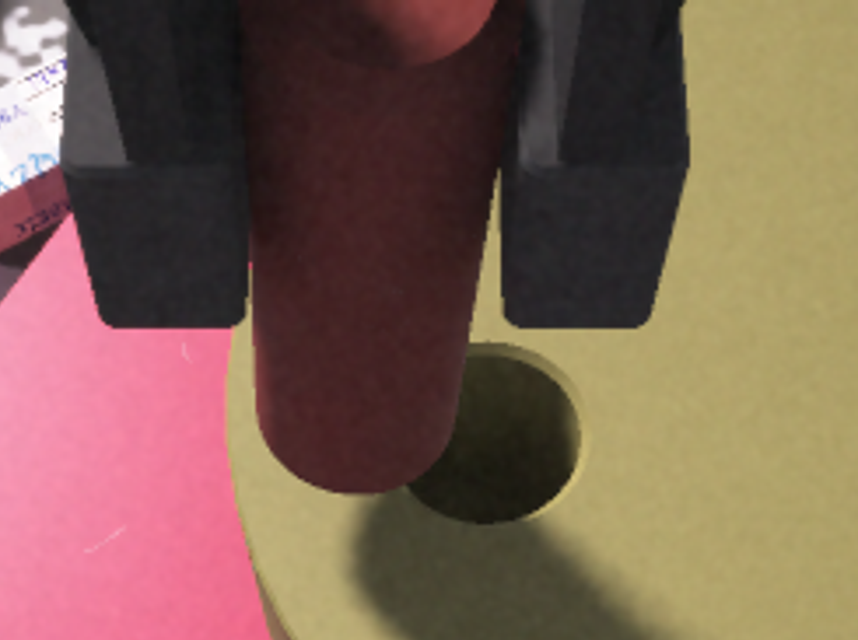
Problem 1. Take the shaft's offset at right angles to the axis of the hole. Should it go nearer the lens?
No

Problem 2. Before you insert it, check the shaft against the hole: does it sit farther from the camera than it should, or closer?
Closer

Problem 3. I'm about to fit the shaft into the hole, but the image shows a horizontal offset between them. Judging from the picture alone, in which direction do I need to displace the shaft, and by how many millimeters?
Right, 12.6 mm.

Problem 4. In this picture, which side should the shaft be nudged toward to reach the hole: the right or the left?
It should be nudged toward the right.

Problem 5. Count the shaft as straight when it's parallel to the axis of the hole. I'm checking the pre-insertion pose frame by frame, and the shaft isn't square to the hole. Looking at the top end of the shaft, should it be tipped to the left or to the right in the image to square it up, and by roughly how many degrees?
To the left, about 5.0°

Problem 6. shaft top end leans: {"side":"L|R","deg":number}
{"side":"R","deg":5.0}

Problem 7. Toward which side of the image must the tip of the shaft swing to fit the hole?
Right
